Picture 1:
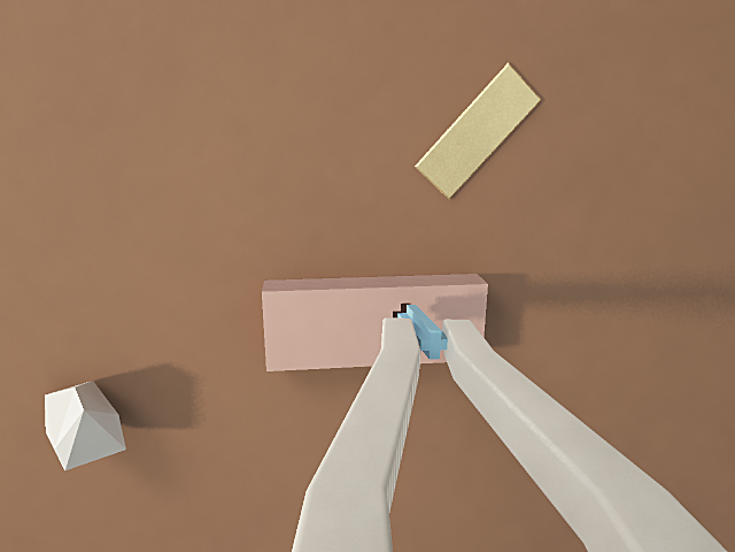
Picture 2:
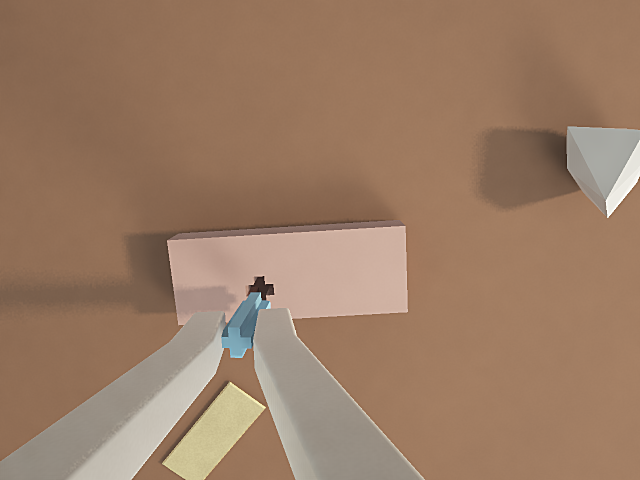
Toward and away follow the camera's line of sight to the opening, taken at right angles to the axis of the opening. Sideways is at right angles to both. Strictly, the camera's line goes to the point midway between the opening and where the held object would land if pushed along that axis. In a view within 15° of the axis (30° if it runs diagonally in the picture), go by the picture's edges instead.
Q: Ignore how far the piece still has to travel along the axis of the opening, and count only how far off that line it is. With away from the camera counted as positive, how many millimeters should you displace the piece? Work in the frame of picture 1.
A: 2.4 mm
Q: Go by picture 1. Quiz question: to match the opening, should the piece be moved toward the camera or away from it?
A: Away from it
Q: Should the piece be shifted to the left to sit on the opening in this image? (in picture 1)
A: Yes
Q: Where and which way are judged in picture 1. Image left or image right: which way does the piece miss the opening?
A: Image right
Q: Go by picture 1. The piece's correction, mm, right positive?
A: -1.3 mm
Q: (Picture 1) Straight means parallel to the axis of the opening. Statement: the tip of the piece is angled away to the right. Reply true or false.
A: false
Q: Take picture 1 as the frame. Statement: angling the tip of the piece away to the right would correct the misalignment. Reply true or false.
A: true
